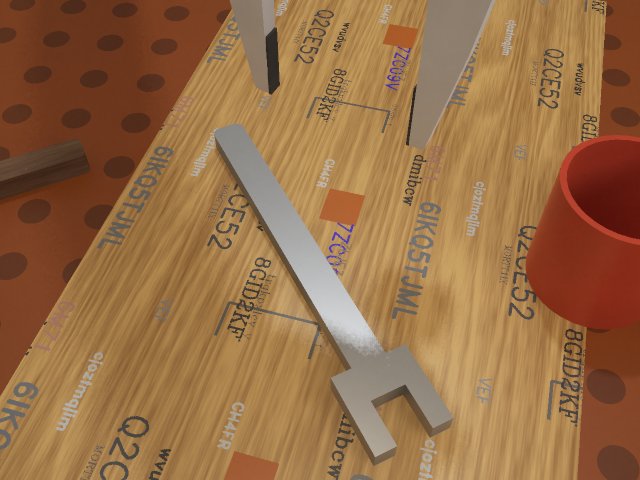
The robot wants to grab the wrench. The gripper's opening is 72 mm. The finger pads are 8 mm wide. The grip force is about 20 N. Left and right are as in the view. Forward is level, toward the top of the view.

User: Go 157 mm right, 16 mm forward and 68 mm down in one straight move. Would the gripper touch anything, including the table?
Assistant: Yes
